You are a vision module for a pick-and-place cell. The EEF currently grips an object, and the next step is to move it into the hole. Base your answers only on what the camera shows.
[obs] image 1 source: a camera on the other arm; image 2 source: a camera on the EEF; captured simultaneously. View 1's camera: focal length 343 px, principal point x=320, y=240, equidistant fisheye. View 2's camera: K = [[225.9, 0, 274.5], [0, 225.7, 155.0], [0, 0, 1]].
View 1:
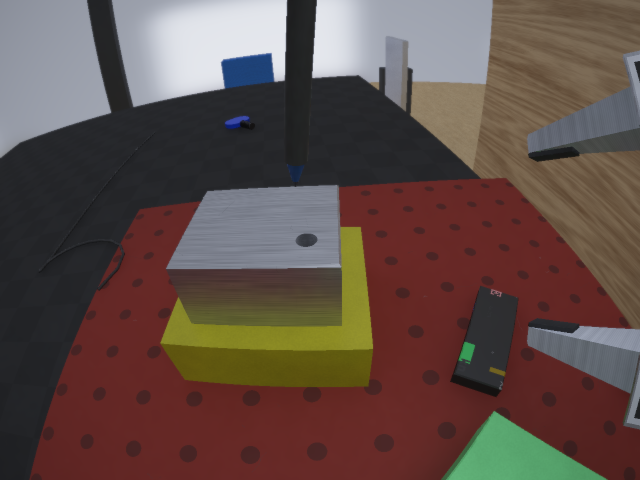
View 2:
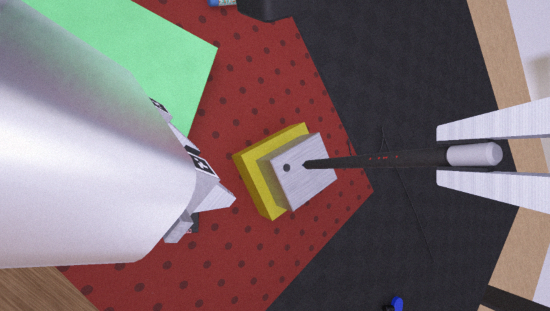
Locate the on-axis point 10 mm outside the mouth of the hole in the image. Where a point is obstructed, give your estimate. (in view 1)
x=304, y=217
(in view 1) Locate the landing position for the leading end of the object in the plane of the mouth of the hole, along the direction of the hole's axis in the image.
x=301, y=244
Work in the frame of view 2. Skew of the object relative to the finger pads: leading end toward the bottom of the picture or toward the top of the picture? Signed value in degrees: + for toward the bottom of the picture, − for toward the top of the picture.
3.9
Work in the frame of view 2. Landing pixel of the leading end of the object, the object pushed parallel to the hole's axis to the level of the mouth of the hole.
x=287, y=164
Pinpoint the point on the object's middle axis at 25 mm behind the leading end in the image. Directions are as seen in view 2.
x=316, y=164
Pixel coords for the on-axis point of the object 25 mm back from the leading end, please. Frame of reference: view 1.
x=297, y=116
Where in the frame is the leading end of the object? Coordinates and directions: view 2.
x=302, y=165
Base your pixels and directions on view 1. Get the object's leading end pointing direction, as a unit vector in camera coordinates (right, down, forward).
[-0.06, 0.71, 0.71]
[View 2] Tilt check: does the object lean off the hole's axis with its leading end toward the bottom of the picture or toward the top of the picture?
down
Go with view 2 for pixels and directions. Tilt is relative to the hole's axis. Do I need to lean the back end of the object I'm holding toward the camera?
No.
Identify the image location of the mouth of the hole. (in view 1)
x=306, y=239
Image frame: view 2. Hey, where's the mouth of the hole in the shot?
x=286, y=167
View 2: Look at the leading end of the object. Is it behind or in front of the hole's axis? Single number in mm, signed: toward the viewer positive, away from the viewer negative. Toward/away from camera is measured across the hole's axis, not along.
-0.3
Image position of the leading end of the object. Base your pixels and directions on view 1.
x=295, y=186
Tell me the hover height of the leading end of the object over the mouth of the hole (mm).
24.2 mm
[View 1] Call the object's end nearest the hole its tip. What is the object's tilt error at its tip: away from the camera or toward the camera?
The tip is off by 7.4° away from the camera.
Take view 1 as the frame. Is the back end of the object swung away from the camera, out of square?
No
